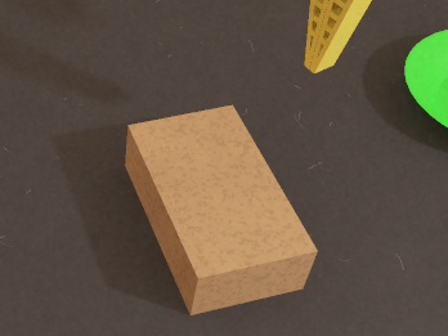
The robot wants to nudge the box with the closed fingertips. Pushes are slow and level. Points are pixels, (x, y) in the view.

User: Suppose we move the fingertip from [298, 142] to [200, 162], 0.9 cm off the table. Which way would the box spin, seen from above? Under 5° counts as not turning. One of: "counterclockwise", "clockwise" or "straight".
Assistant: counterclockwise
